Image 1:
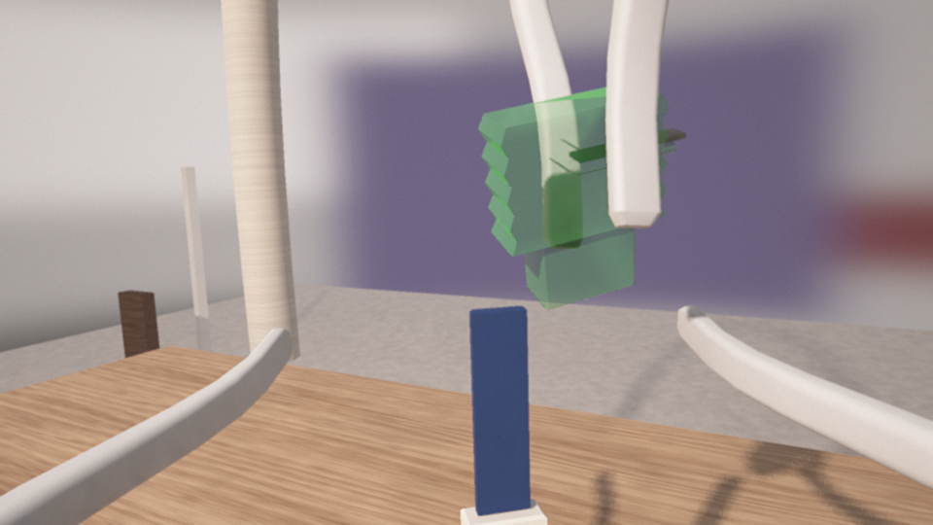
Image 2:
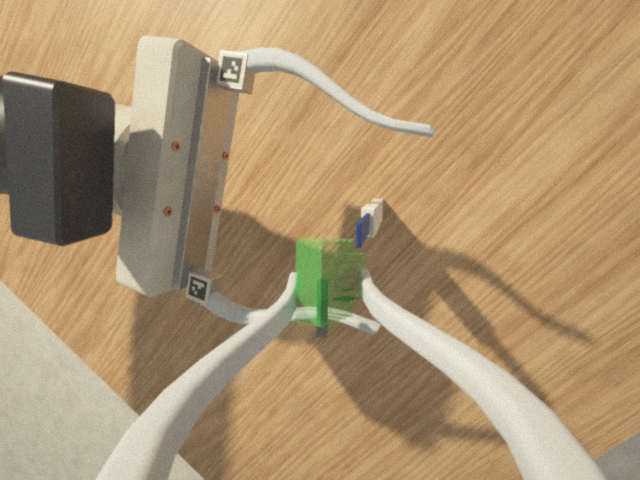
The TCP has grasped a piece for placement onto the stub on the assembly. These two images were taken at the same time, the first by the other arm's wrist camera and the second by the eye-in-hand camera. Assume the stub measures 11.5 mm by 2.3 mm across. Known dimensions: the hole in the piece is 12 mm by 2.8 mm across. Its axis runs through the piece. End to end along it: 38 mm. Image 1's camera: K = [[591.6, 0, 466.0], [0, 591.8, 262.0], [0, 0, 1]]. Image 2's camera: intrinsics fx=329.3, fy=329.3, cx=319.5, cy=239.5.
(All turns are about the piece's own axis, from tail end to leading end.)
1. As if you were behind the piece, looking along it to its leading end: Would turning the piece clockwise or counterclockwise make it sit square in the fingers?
counterclockwise
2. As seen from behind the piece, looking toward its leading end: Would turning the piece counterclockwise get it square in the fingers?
yes
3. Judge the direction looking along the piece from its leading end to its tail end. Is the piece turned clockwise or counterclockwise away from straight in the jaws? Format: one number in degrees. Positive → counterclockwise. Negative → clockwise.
5
